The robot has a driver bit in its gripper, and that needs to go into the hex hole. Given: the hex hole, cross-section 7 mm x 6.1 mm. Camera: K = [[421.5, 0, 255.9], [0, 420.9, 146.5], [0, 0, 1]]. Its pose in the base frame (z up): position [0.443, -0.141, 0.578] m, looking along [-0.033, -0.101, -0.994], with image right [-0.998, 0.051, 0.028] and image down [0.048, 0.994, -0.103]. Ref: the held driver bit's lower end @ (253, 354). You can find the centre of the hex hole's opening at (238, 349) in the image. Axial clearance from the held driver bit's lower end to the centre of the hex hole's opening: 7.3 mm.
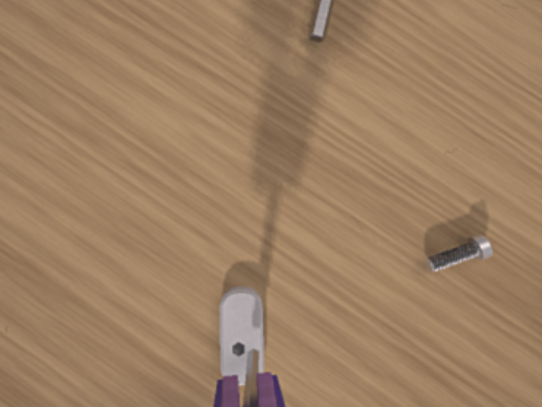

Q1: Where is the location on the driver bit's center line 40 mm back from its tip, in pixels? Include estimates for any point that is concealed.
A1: (250, 403)
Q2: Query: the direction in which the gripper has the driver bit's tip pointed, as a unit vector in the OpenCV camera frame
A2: [0.02, 0.03, 1.00]
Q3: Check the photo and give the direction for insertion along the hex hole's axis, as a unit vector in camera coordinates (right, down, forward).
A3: [-0.03, 0.10, 0.99]
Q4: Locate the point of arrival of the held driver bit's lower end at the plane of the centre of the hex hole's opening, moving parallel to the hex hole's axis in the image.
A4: (253, 348)
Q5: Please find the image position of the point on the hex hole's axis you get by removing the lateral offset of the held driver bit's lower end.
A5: (238, 355)
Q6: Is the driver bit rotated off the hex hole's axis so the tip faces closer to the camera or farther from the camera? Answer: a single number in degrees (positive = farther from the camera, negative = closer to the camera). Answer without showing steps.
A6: -4
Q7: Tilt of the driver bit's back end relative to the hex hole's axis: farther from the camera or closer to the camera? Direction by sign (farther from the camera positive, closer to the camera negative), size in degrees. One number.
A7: +4
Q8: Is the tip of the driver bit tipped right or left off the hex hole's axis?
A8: right
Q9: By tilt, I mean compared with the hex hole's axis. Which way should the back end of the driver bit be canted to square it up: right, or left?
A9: It should be canted right.
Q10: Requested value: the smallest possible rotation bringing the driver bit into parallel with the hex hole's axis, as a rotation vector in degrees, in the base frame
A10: [4, -3, 0]
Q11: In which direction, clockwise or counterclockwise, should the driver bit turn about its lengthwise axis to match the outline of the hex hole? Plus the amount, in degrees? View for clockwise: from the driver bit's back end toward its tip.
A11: clockwise, 2°
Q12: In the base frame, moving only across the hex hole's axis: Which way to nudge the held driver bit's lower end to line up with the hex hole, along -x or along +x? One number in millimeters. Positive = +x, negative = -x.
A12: +7.2
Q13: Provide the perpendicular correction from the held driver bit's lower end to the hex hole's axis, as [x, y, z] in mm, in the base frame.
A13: [7.2, -0.1, 0.0]
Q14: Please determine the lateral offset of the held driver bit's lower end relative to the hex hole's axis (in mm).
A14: 7.2 mm
